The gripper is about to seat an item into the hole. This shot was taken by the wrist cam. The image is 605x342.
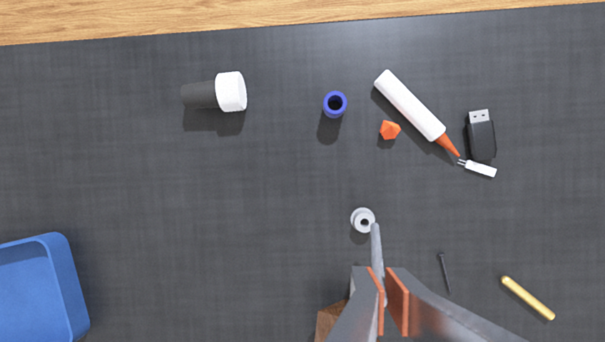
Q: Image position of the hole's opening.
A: (364, 222)

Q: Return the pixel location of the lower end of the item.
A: (374, 226)

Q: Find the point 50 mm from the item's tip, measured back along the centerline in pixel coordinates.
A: (377, 261)

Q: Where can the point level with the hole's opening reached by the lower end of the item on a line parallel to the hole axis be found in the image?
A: (369, 219)

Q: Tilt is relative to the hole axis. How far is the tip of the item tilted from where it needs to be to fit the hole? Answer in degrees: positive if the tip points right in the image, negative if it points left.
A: +7°

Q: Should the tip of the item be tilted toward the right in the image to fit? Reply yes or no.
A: no

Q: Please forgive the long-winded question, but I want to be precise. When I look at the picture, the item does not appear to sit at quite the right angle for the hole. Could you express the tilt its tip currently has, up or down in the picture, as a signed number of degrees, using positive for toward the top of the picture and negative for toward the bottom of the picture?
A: +9°

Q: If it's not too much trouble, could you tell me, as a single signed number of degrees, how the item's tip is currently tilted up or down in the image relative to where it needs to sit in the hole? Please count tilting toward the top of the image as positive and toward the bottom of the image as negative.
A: +9°

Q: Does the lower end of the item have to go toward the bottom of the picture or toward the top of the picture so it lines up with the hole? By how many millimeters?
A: down, 3.0 mm

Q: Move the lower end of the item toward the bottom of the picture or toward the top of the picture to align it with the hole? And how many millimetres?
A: down, 3.0 mm
